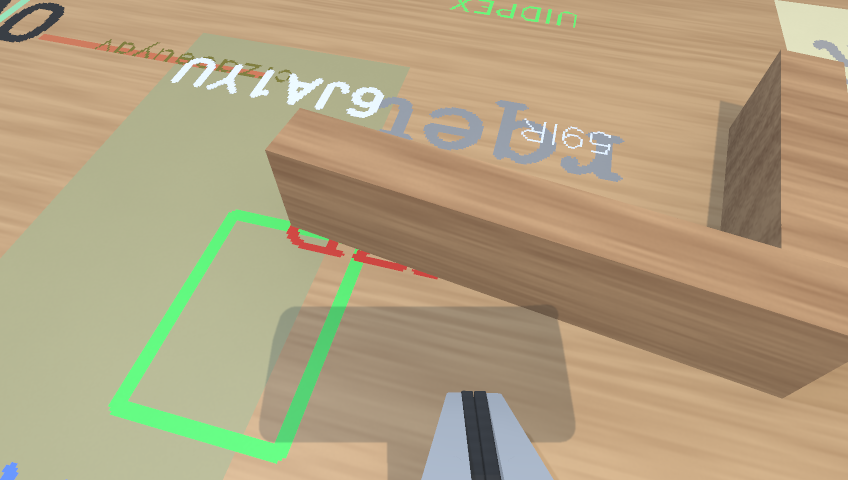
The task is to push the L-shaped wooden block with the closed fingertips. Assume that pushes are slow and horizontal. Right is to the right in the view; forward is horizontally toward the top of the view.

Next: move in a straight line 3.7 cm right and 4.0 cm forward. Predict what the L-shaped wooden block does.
It slides along with almost no turn.

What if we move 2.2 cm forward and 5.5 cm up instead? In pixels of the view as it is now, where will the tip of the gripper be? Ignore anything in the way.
[496, 127]

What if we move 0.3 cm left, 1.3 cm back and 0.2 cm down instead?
[461, 478]
